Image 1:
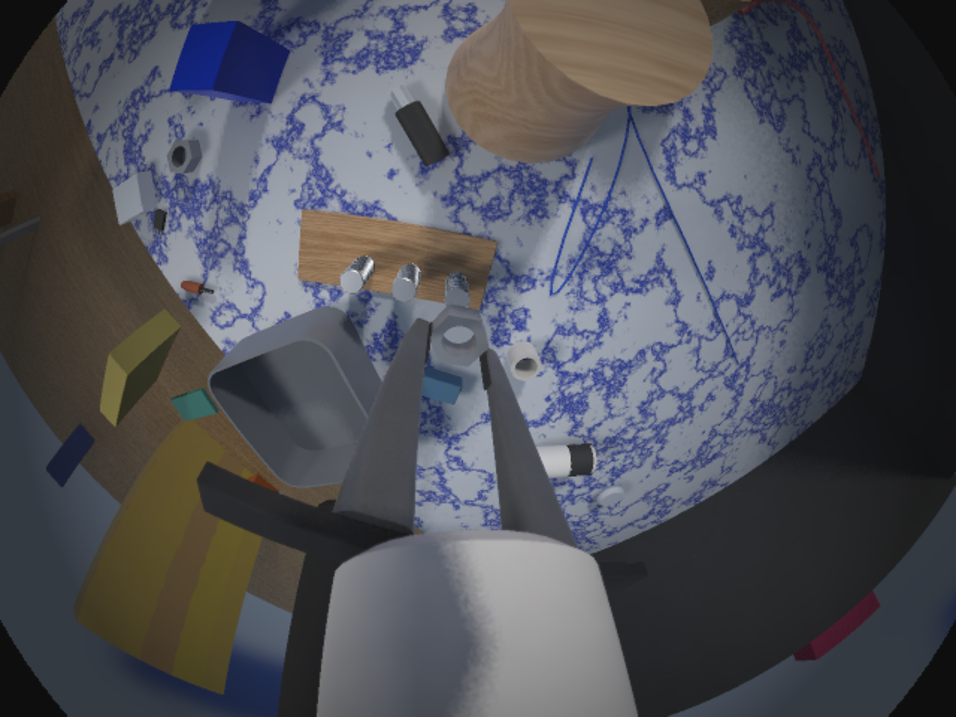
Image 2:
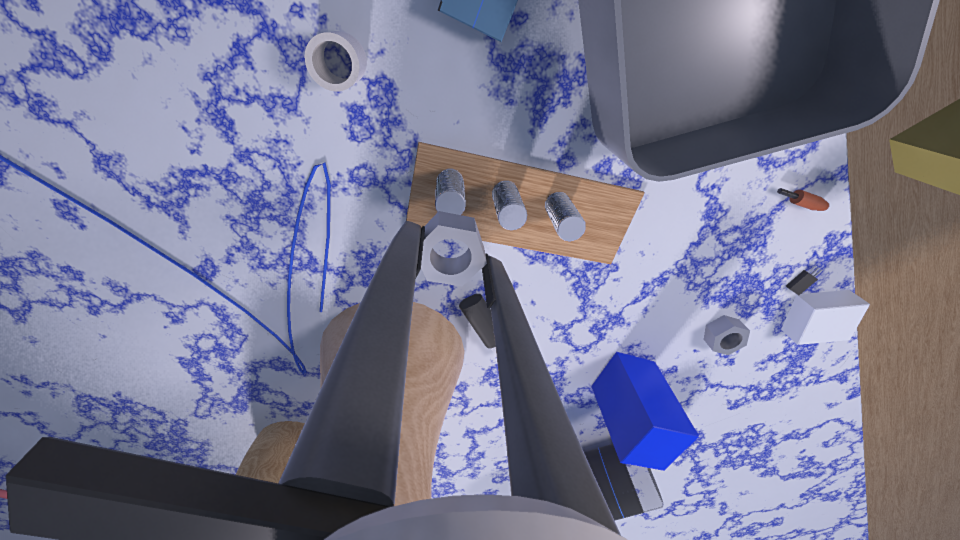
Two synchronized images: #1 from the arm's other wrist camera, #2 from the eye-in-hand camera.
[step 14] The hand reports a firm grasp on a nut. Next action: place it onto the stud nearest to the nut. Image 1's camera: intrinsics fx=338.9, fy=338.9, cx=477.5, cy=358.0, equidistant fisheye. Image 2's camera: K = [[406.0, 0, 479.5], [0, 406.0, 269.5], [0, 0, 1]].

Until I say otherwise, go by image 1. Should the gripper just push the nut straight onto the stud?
Yes. It's lined up and straight, so slide it straight on.

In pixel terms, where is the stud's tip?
x=457, y=300

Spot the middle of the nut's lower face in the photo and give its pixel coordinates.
x=458, y=329

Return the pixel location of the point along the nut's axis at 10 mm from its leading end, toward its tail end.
x=459, y=338

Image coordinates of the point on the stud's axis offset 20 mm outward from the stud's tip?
x=457, y=313

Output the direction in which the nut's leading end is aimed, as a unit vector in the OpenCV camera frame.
[-0.07, -0.53, 0.85]

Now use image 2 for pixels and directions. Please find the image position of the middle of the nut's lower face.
x=450, y=241

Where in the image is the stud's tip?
x=450, y=205

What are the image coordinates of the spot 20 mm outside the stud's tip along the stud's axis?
x=450, y=222

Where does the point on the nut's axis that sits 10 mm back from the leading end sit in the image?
x=450, y=252

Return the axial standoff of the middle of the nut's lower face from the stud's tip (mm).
39.1

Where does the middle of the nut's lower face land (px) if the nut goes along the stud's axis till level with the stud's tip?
x=450, y=205

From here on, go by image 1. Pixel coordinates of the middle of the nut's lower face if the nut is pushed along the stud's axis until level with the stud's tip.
x=457, y=300

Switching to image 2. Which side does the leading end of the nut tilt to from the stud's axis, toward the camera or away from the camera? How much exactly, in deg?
0 degrees
